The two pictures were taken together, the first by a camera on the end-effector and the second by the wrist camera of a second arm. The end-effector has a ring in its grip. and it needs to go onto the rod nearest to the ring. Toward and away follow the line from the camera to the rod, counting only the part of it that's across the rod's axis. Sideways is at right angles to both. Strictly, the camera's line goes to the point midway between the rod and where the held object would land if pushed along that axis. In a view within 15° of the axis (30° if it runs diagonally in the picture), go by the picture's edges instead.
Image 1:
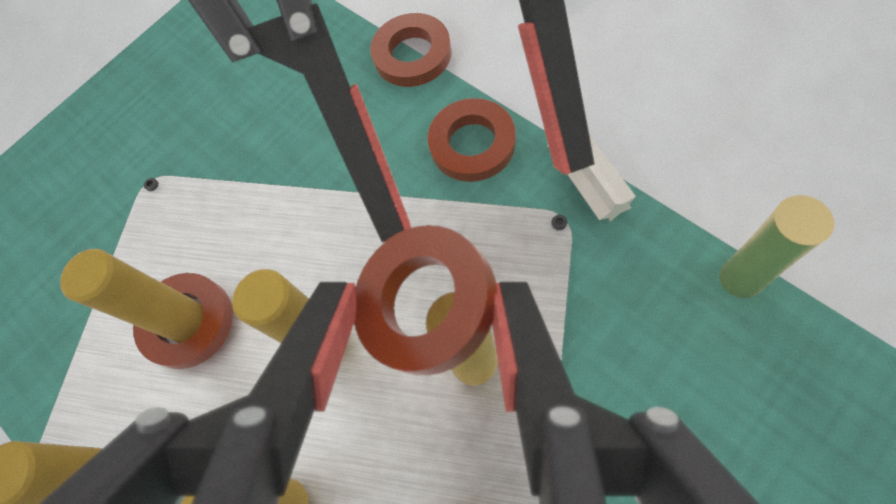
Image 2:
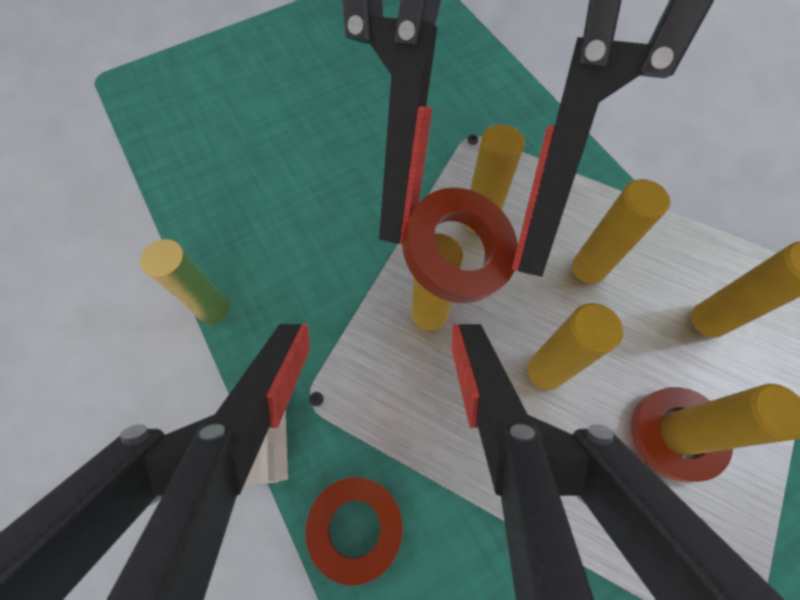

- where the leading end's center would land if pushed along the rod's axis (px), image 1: (434, 312)
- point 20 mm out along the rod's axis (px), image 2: (443, 220)
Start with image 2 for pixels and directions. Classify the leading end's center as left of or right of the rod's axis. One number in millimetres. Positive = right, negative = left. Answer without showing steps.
5.5
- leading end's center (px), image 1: (429, 302)
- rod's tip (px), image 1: (456, 320)
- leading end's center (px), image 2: (456, 249)
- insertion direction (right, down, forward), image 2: [0.00, 0.40, 0.92]
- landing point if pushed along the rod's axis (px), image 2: (453, 263)
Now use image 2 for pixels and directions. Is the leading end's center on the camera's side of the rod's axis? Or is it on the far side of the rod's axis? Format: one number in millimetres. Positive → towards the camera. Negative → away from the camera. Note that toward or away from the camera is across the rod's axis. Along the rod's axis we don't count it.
3.0
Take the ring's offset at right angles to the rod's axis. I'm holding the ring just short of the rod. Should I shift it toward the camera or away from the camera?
I should shift it away from the camera.
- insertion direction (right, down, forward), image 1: [0.12, 0.37, 0.92]
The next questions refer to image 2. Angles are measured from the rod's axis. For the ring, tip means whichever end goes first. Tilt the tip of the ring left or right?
Right
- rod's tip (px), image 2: (438, 252)
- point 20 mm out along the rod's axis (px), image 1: (447, 298)
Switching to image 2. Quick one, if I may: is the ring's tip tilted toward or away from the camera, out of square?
Away
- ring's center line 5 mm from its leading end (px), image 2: (462, 243)
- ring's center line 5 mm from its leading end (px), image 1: (420, 297)
